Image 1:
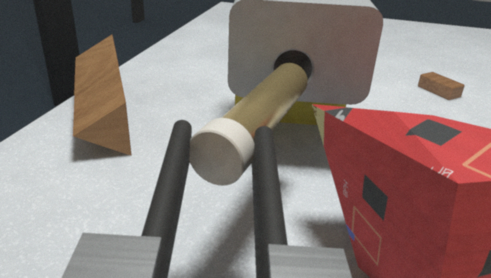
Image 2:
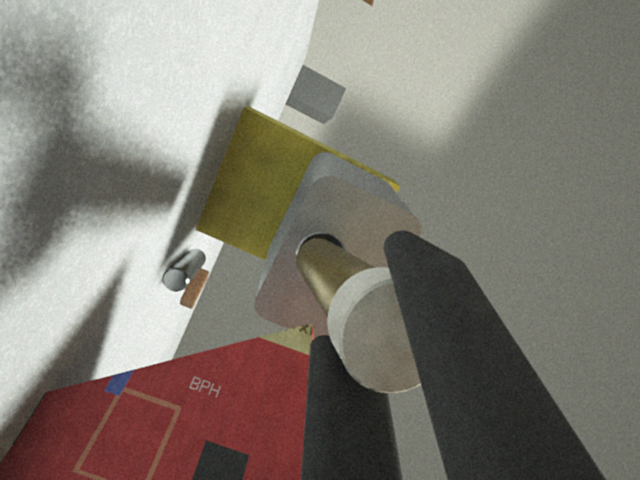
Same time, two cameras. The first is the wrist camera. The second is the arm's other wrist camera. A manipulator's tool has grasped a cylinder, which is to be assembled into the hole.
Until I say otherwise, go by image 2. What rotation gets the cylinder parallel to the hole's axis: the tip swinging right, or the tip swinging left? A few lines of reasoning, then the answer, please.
Tip at (317, 260)
50 mm back along its center line: (351, 292)
If it were straight, that would be at (320, 345)
The difference has a component of 33.3 px right
At about 3.99 px/mm, that's 33.3 / 3.99 = 8.3 mm
Its tail end leans asin(8.3 / 50) = 10° that way, so its tip points left
Final answer: right
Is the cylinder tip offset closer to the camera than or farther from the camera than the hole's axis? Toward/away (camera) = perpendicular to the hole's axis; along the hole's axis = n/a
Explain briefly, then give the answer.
Image 2: tip at (317, 260), hole at (321, 255)
Image 1: tip at (290, 80), hole at (292, 69)
Let g be the gap along the axis, d the offset away from image 2's camera, and s the offset to the right in image 2
s ≈ -1.5 mm
In image 2 it looks 1.6 mm out along the axis: 0.42 g + 0.91 d + 0.01 s = 1.6
In image 1 it looks 4.9 mm out along the axis: 0.34 g - 0.32 d - 0.88 s = 4.9
Solving: g = 8.5 mm, d = -2.2 mm
Final answer: closer
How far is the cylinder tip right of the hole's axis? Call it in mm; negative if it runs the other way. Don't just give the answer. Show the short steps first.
Tip at (317, 260), hole at (321, 255)
Gap along the axis ≈ 8.3 mm
Pushed straight in, it lands at (317, 251)
Its miss has a component of 3.8 px left
Scale that way ≈ 2.47 px/mm
Offset = 3.8 / 2.47 = 1.5 mm
Final answer: -1.5
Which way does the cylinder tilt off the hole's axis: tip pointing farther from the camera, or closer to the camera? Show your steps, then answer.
Tip at (317, 260)
50 mm back along its center line: (351, 292)
If it were straight, that would be at (320, 345)
The difference has a component of 45.2 px closer to the camera
At about 3.35 px/mm, that's 45.2 / 3.35 = 13.5 mm
Its tail end leans asin(13.5 / 50) = 16° that way, so its tip points farther from the camera
Final answer: farther
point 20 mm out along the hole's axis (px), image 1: (293, 85)
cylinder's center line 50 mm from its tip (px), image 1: (249, 122)
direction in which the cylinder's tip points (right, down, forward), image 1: [0.39, -0.43, 0.82]
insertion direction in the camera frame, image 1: [0.08, -0.49, 0.87]
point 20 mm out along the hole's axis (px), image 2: (322, 279)
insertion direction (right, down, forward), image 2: [-0.02, -0.38, 0.92]
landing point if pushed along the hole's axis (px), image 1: (290, 73)
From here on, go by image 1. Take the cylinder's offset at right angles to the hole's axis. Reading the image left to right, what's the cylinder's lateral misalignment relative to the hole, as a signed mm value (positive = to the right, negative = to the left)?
-1.4 mm
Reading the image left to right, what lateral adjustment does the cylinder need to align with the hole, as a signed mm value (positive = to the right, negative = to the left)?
+1.4 mm
